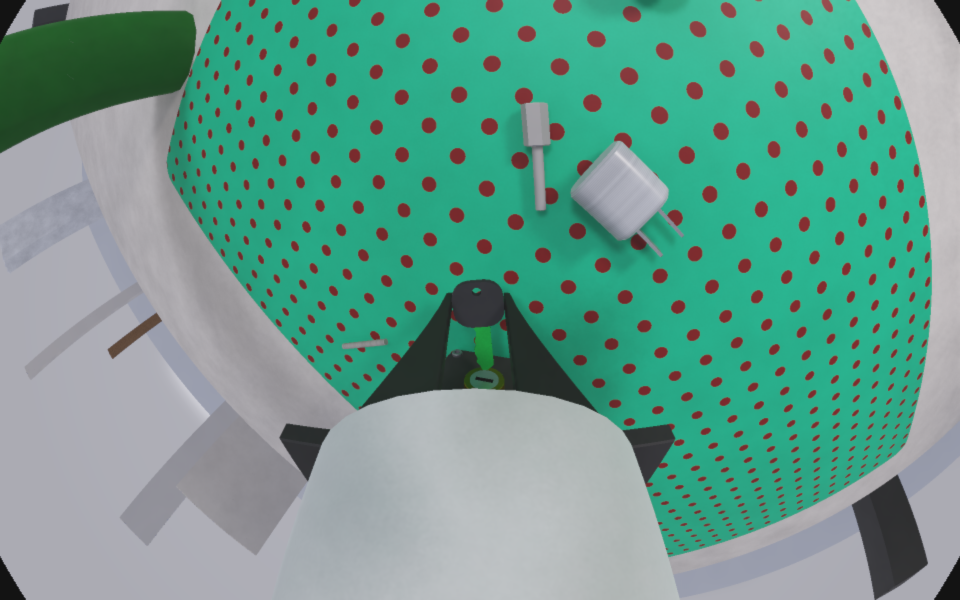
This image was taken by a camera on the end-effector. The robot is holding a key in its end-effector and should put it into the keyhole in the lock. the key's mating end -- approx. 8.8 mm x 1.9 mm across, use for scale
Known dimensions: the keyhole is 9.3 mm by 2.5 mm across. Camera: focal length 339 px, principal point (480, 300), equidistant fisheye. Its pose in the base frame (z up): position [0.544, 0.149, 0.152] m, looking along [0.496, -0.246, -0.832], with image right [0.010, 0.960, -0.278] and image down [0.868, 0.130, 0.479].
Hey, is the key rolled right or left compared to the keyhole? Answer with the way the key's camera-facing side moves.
Right

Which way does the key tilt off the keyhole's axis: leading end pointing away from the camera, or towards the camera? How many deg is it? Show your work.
Leading end at (485, 368)
30 mm back along its center line: (479, 318)
If it were straight, that would be at (485, 319)
The difference has a component of 0.7 px away from the camera
At about 1.19 px/mm, that's 0.7 / 1.19 = 0.6 mm
Its rear end leans asin(0.6 / 30) = 1° that way, so its leading end points towards the camera
Answer: Towards, 1°

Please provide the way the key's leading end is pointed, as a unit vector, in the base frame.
[1.00, 0.09, 0.00]

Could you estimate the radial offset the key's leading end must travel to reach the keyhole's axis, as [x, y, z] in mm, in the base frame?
[0.0, 0.1, 2.6]

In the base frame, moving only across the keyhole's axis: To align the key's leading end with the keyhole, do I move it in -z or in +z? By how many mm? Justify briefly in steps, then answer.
Move right ≈ -0.6 mm, along [0.00, 0.96, -0.27]
Move away from the camera ≈ -2.6 mm, along [0.00, -0.27, -0.96]
z: -0.6 × -0.27 + -2.6 × -0.96 = 2.7 mm
Answer: +z, 2.7 mm

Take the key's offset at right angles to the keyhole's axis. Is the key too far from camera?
Yes

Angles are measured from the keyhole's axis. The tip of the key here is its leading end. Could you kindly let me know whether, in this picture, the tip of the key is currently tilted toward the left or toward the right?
The tip is tilted toward the right.

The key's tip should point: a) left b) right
a

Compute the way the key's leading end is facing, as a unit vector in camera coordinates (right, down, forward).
[0.09, 0.87, 0.48]

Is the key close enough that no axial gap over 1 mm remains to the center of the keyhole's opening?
No

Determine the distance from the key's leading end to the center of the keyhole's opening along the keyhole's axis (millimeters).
5.4 mm

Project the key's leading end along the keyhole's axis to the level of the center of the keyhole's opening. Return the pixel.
(485, 376)
